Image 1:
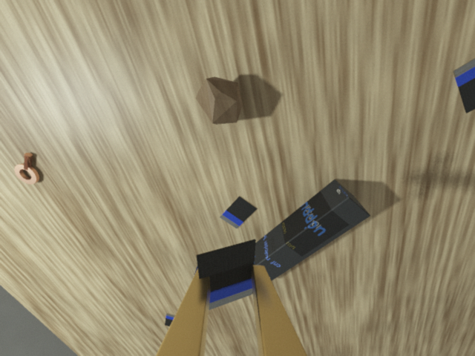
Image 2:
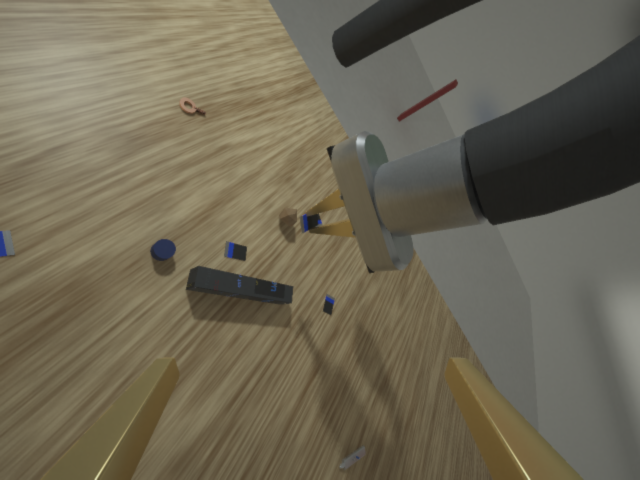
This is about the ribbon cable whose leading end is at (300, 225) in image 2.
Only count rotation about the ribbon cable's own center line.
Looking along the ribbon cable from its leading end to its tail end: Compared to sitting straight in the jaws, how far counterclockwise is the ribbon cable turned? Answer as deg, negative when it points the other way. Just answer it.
-19
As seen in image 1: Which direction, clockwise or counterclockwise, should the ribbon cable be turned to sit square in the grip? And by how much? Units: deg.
clockwise, 19°
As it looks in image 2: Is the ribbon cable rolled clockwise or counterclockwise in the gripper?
clockwise
